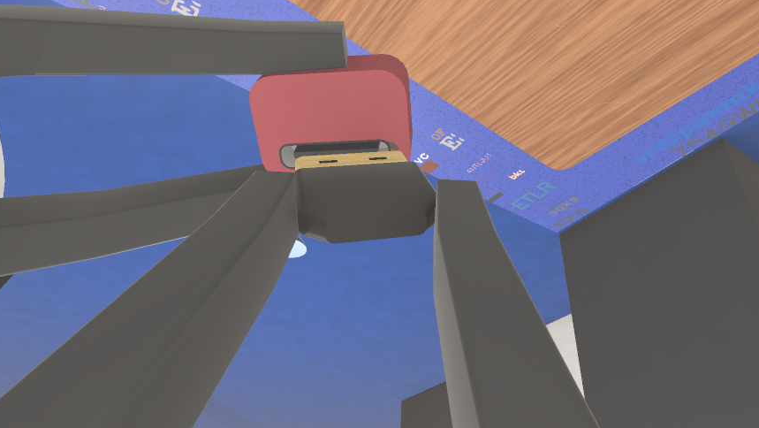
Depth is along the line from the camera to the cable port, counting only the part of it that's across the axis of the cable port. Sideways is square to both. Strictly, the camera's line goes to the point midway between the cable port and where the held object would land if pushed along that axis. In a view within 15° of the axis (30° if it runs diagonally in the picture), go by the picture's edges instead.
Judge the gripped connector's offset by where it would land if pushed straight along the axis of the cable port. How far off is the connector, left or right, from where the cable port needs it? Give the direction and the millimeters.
4.7 mm right

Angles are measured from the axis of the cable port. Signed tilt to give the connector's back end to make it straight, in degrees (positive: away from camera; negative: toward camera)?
+8°

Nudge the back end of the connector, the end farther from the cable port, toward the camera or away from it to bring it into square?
Away from it

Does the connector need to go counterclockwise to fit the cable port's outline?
Yes

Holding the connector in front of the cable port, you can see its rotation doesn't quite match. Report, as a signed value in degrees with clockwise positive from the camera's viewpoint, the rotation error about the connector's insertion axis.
+6 degrees

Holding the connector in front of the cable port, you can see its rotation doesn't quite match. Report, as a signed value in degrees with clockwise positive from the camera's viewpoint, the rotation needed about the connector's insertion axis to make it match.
-6 degrees

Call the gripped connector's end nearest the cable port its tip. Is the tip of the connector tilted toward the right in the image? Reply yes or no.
no

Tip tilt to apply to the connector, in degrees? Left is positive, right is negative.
-15°
